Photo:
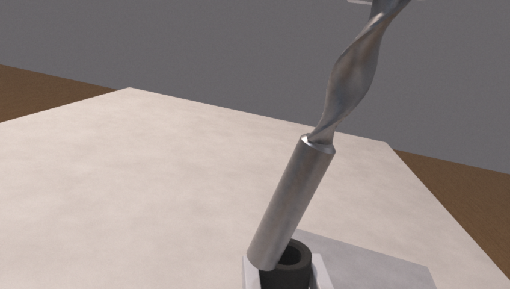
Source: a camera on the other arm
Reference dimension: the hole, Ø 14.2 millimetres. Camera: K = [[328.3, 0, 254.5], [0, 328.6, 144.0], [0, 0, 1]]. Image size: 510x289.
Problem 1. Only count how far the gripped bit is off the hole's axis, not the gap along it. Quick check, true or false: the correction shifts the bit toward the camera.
False
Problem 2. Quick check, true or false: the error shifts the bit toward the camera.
True
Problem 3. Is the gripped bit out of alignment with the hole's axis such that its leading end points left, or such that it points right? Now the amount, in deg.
Left, 19 degrees
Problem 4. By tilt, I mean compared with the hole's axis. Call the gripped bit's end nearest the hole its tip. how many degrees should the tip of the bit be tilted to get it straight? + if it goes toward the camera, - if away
+3°
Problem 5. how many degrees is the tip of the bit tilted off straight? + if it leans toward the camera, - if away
-3°
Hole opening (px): x=285, y=252
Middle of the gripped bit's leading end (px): x=260, y=260
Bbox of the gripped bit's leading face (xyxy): [248, 250, 272, 270]
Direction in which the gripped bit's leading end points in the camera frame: [-0.36, 0.86, 0.36]
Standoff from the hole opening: 0.52 cm
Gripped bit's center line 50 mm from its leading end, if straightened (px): x=267, y=136
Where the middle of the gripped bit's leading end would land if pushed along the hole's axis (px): x=259, y=271
